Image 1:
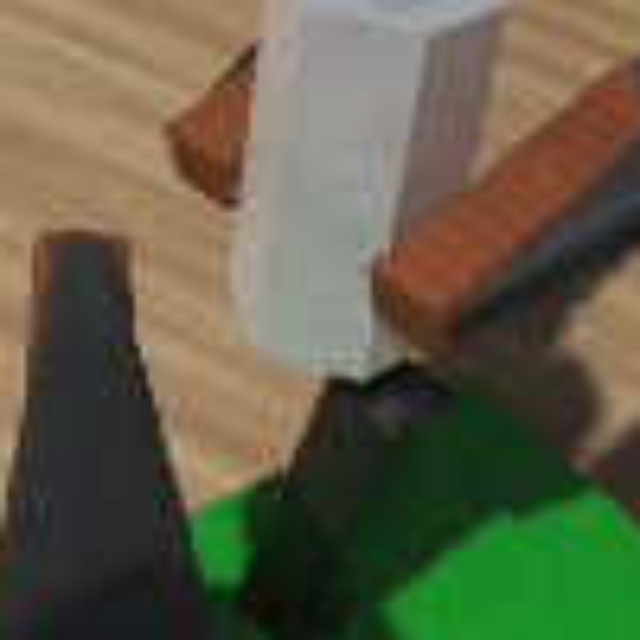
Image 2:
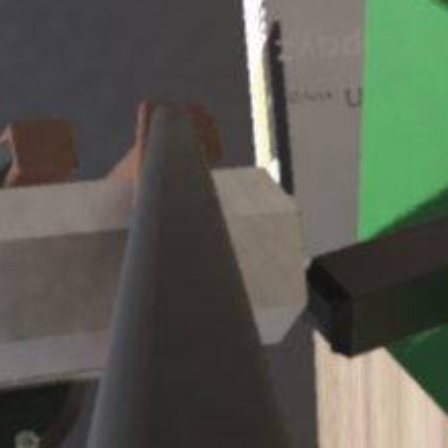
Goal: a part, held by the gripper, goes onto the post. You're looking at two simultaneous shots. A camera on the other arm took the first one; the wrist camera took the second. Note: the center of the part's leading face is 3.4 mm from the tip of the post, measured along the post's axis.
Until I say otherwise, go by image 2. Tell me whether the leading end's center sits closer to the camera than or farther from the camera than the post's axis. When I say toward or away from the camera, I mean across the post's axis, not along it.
Closer
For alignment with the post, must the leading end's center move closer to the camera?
No
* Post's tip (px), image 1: (398, 374)
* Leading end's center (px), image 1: (331, 314)
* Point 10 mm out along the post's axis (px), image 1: (434, 295)
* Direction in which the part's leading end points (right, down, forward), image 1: [-0.09, 0.75, 0.65]
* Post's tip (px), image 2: (317, 312)
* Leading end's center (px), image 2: (274, 254)
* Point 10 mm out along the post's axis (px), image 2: (241, 338)
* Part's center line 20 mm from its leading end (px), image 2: (106, 273)
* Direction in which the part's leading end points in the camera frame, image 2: [0.93, -0.10, 0.35]
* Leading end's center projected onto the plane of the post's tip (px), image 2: (300, 245)
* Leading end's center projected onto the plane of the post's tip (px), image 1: (320, 341)
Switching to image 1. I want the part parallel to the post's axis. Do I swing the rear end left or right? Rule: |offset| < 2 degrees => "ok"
Right
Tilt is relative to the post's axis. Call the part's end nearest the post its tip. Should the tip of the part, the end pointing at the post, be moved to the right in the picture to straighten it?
No
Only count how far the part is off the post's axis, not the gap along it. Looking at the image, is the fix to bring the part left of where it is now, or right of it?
The fix is to bring it right.
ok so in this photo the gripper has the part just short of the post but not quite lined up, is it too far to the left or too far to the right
too far to the left
